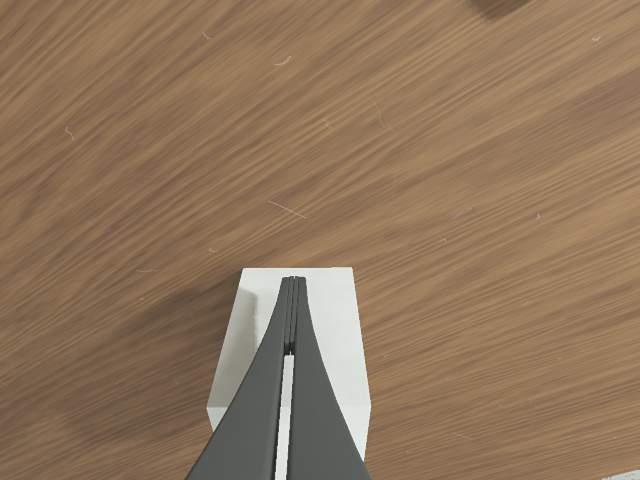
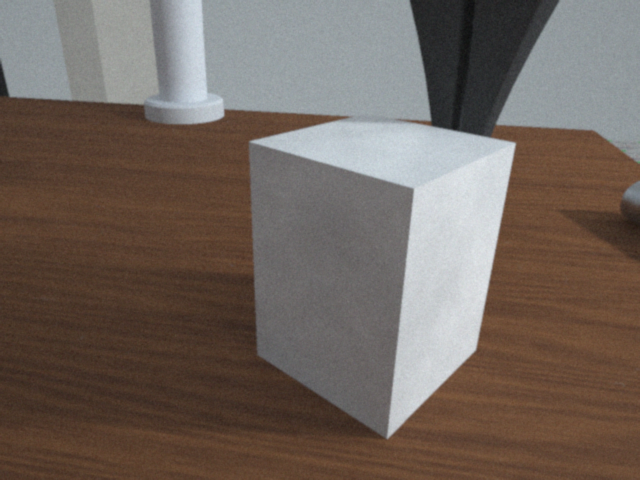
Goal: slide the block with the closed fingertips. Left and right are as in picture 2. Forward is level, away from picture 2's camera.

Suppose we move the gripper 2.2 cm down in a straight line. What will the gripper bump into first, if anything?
Nothing
